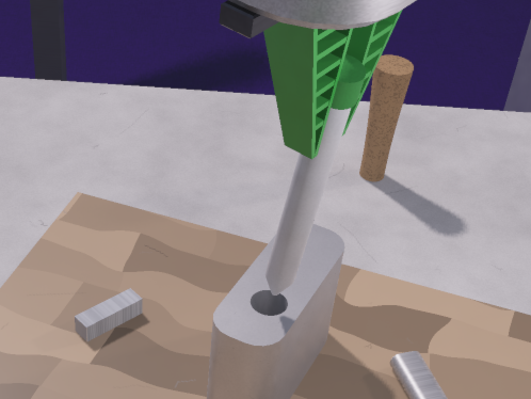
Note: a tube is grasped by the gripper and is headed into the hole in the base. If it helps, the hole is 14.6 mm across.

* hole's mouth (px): x=269, y=302
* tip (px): x=274, y=292
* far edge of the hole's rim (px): x=270, y=290
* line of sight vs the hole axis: 48°
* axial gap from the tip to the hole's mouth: 8 mm
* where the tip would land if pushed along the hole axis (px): x=272, y=307
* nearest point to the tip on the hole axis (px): x=271, y=287
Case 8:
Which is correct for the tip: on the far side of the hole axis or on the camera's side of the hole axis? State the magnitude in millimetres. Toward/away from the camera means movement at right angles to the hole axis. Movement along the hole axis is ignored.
camera's side, 3 mm
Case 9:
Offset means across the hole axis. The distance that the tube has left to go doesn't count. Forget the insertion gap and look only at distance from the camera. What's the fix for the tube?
Move it away from the camera.
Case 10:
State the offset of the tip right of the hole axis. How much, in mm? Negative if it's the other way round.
2
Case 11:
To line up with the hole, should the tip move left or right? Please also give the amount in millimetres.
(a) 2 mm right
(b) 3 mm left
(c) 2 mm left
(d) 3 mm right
c
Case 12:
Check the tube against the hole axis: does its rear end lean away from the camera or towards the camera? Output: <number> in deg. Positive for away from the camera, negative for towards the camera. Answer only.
-8
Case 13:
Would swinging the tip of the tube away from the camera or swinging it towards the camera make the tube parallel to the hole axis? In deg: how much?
towards, 8°
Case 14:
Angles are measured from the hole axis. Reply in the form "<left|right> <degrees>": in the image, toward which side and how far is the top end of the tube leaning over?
right 6
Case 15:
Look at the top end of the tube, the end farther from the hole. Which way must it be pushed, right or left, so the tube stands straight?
Left
